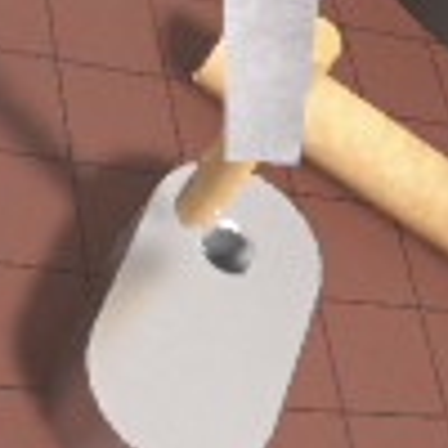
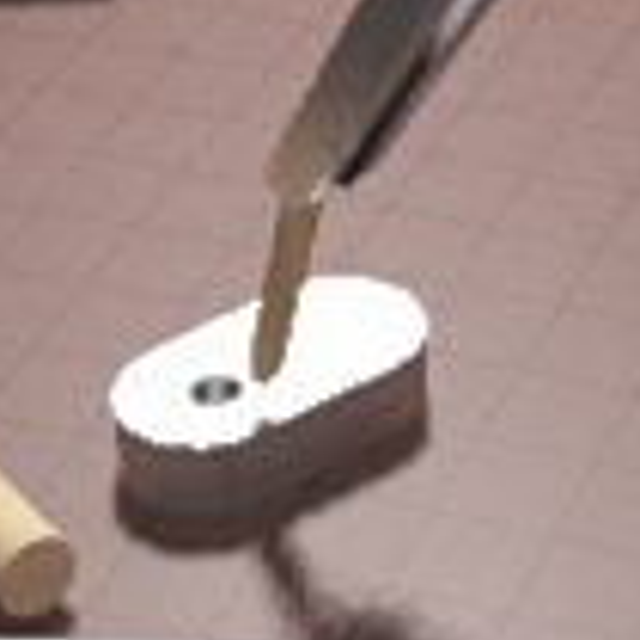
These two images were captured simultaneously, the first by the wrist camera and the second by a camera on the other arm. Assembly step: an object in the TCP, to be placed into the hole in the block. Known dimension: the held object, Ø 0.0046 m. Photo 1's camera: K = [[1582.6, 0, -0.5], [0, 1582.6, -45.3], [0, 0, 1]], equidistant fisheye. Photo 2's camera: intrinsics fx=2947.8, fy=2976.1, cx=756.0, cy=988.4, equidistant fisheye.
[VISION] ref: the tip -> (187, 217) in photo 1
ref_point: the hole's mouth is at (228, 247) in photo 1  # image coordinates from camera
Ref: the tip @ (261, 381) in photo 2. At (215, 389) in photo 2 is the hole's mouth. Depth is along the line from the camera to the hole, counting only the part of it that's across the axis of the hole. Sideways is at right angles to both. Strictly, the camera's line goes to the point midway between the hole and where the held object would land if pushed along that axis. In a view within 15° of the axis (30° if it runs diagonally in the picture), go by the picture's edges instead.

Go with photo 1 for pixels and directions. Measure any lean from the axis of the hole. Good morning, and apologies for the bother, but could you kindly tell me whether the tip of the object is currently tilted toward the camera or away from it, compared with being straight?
Away
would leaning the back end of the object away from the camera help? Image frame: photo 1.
yes
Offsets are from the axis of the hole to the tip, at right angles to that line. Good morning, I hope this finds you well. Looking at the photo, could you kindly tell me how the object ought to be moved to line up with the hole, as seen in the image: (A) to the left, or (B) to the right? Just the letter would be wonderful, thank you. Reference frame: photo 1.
B
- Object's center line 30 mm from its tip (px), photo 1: (287, 79)
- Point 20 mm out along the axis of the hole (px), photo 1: (323, 141)
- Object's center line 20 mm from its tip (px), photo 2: (296, 227)
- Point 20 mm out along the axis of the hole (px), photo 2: (205, 242)
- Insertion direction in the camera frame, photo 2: [-0.06, 0.69, 0.72]
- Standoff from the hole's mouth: 3 mm
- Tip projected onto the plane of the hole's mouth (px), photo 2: (262, 404)
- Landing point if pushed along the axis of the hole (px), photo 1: (174, 233)
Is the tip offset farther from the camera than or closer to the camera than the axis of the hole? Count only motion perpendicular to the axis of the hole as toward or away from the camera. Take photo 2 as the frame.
Closer
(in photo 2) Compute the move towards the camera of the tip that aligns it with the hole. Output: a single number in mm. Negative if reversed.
-4
